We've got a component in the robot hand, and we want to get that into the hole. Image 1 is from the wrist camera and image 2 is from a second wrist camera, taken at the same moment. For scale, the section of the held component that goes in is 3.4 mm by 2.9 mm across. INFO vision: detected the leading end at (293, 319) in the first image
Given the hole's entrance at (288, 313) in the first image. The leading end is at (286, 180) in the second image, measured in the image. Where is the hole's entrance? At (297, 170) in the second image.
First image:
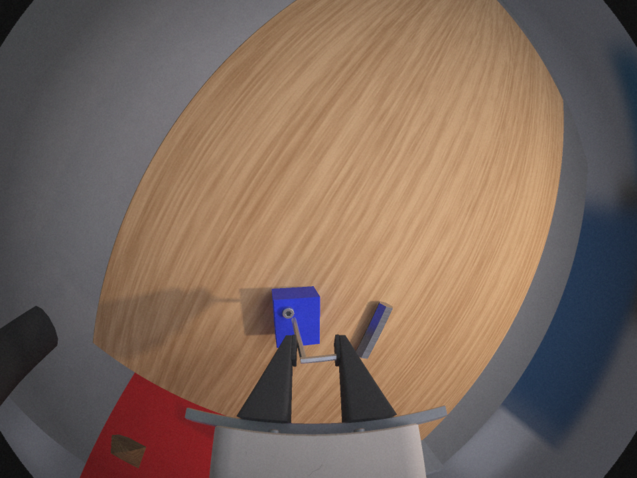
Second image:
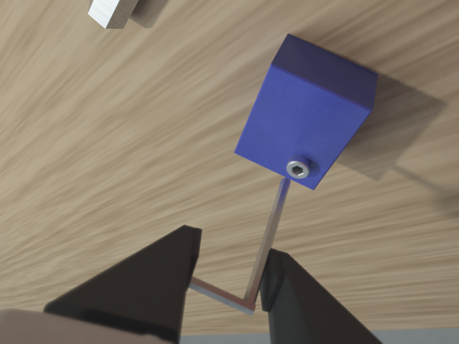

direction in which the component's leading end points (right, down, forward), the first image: [-0.20, -0.12, 0.97]
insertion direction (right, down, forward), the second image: [0.33, -0.66, 0.68]
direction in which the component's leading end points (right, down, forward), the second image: [0.31, -0.69, 0.65]
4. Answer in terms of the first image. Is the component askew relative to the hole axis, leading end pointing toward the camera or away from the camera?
away
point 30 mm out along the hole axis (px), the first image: (294, 336)
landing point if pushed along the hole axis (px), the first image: (292, 314)
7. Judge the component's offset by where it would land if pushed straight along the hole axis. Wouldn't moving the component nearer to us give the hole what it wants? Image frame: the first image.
Yes
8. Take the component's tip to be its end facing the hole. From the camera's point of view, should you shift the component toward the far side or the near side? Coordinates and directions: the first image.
The near side
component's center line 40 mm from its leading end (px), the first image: (301, 352)
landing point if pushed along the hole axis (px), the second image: (291, 166)
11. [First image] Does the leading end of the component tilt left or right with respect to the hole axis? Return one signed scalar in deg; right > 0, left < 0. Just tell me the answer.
1
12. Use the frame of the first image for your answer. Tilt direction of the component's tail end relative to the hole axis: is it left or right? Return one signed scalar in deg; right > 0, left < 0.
-1
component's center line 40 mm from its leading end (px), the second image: (254, 284)
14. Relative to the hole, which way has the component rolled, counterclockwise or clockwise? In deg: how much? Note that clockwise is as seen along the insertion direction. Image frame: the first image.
Can't tell exactly from this view: somewhere between 28 degrees clockwise and 6 degrees counterclockwise. A closer look or another angle would help.
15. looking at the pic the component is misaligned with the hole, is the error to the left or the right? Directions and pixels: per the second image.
to the left
